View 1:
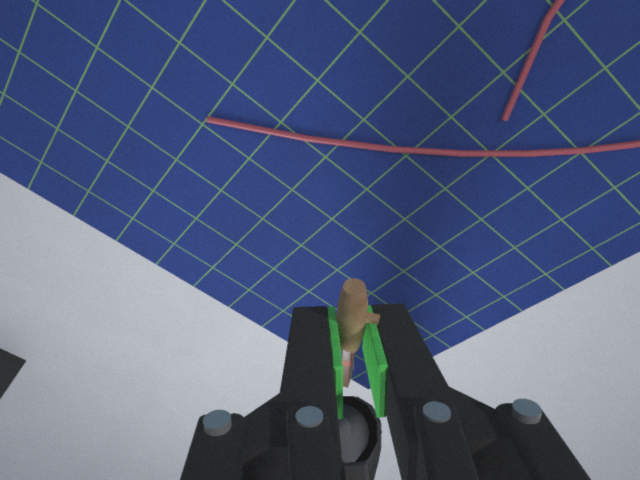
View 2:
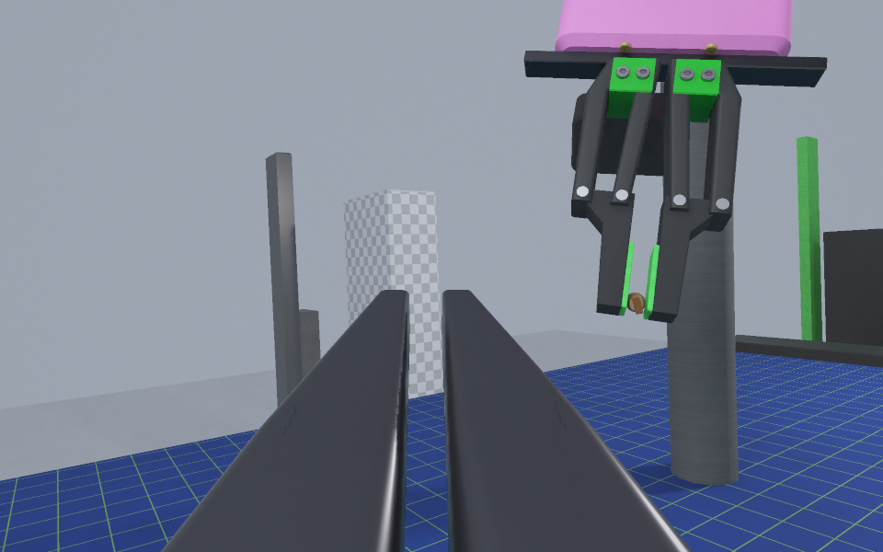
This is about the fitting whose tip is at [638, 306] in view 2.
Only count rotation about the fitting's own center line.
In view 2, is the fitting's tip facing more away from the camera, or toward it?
Toward
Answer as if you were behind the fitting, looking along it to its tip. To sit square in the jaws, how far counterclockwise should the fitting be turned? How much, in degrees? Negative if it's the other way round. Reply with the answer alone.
19
